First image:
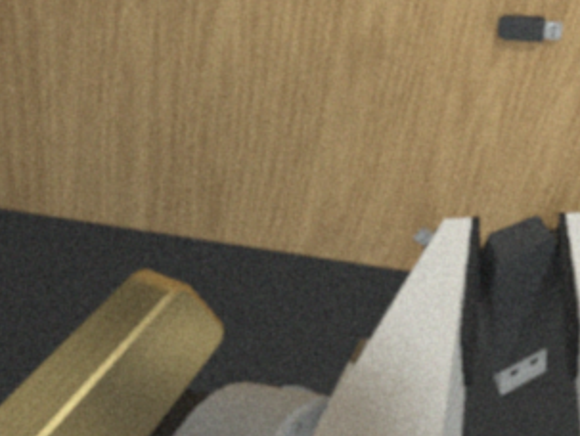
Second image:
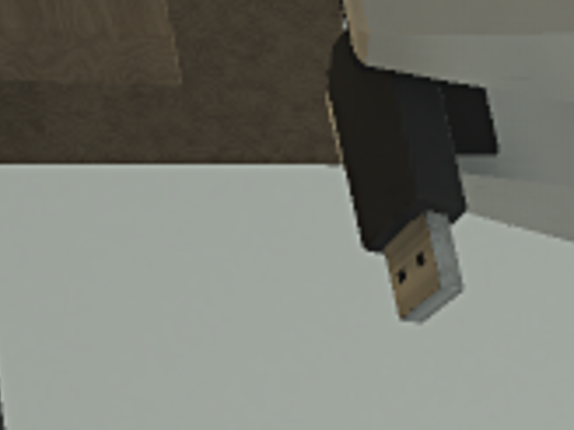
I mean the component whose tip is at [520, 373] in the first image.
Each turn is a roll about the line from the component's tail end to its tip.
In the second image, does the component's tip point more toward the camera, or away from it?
Toward

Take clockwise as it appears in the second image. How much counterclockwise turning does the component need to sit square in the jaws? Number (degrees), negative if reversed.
+24
